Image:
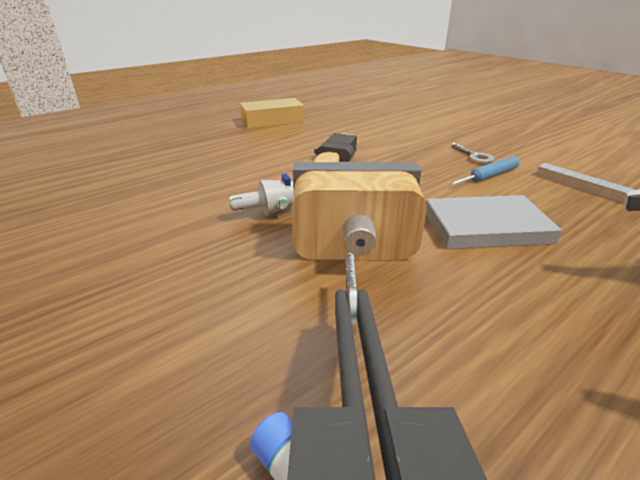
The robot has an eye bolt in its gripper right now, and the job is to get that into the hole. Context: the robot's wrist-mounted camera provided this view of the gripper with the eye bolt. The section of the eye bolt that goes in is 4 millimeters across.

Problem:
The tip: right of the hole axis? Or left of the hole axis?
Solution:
Left

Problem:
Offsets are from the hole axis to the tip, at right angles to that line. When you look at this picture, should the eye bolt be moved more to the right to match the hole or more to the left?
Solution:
right

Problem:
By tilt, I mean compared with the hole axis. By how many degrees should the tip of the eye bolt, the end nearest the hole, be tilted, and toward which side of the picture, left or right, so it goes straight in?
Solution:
2.2° to the left

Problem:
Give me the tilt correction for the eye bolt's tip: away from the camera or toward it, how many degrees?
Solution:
Away from the camera, 2.3°

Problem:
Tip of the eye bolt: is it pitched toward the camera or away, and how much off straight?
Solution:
Toward, 2.3°

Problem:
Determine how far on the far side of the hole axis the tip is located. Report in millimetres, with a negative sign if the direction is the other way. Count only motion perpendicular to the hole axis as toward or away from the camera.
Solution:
0.1
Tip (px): [350, 257]
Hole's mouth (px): [360, 243]
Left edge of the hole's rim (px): [355, 243]
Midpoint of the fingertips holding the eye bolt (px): [350, 300]
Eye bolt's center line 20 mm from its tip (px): [351, 289]
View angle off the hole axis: 33.4 deg
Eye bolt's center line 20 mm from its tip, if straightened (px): [353, 287]
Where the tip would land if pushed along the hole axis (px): [349, 244]
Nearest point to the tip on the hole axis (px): [362, 255]
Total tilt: 3.2 deg
